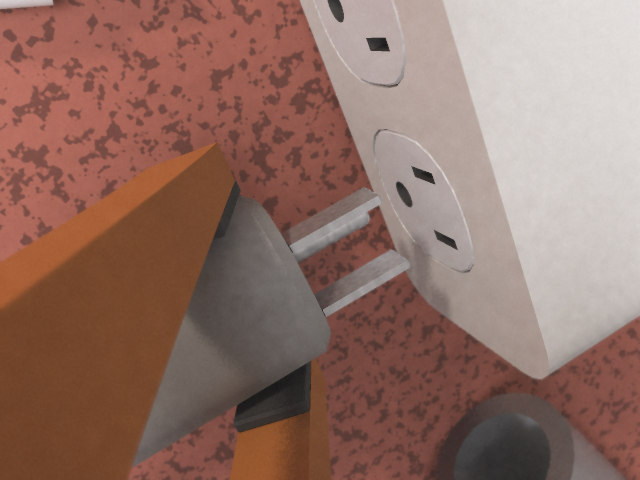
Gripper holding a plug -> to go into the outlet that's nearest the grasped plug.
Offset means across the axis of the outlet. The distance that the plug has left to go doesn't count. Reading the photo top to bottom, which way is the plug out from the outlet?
Toward the top
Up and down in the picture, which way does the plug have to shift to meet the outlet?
Down
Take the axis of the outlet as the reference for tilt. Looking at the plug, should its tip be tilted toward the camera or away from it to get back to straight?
away
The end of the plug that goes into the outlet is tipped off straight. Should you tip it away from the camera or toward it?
away
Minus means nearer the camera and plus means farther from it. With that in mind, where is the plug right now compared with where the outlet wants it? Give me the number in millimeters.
+0.9 mm
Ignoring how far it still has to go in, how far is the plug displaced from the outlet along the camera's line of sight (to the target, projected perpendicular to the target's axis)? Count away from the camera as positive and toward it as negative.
+0.9 mm
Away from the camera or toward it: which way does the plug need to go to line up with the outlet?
toward
